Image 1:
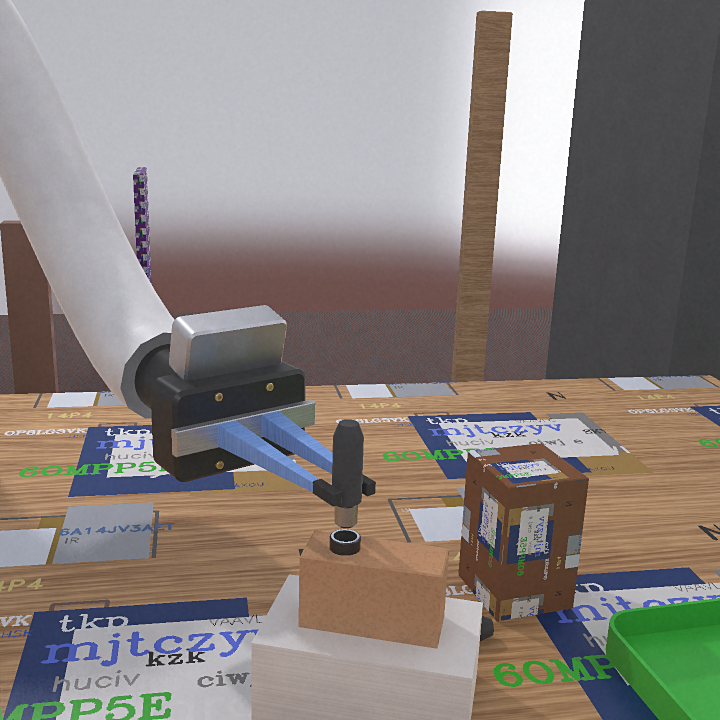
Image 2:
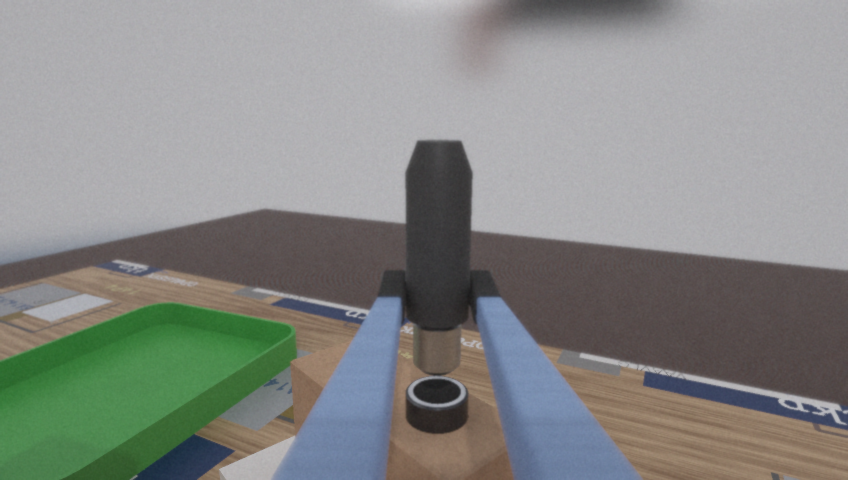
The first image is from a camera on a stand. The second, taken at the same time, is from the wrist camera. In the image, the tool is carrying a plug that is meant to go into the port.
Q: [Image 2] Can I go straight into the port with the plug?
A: Yes. It's lined up and straight, so guide it straight in.
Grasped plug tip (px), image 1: [345, 524]
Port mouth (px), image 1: [345, 536]
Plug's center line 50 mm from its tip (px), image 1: [348, 433]
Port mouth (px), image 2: [436, 390]
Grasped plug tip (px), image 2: [436, 367]
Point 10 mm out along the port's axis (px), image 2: [437, 354]
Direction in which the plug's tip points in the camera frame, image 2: [0.00, 0.97, 0.24]
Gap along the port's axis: 6 mm
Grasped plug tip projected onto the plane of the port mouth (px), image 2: [436, 390]
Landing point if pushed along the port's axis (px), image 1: [345, 535]
